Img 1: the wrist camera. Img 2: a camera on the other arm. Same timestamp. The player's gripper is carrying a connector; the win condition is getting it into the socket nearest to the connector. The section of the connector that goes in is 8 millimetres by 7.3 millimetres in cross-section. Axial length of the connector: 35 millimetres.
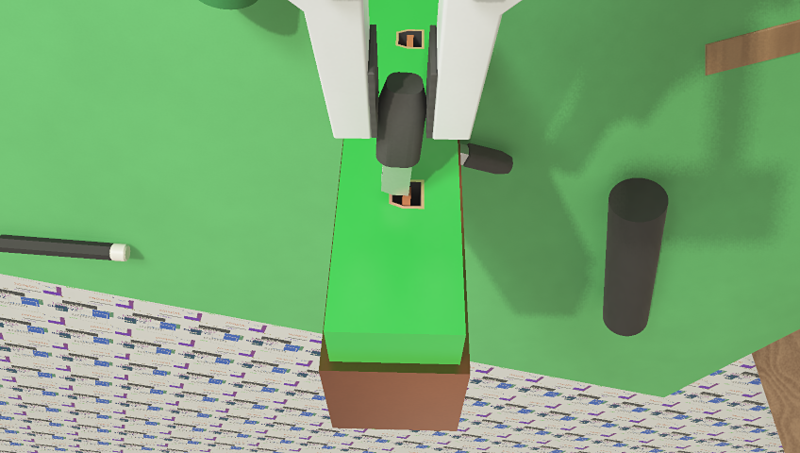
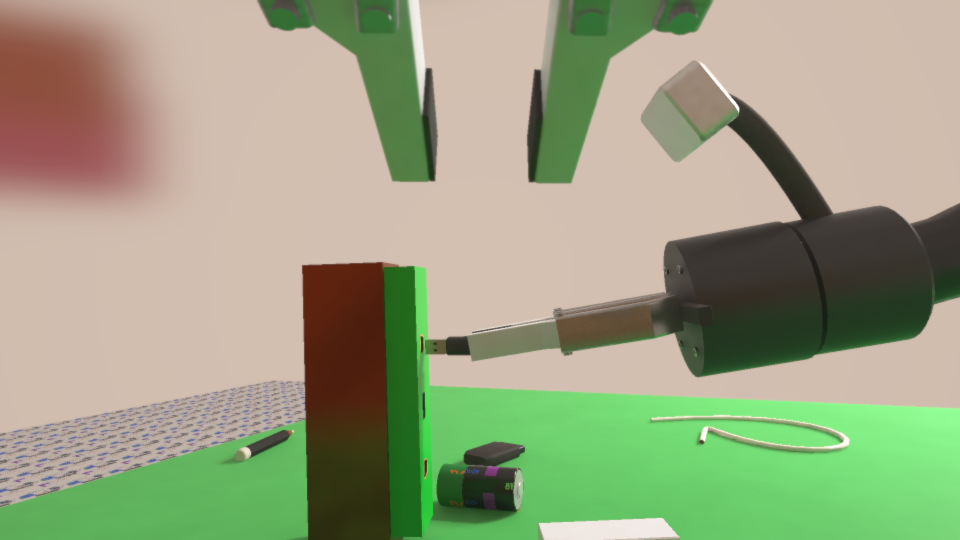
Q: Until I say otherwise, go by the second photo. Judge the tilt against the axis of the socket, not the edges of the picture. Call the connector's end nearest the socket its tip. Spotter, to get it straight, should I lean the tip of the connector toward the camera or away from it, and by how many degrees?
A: Toward the camera, 4°
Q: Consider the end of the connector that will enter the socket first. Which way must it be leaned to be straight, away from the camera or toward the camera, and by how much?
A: Toward the camera, 4°
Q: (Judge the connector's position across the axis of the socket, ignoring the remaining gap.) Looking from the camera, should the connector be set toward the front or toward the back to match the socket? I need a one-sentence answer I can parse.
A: It should be set toward the front.
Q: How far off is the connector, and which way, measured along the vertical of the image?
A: 1 mm toward the bottom
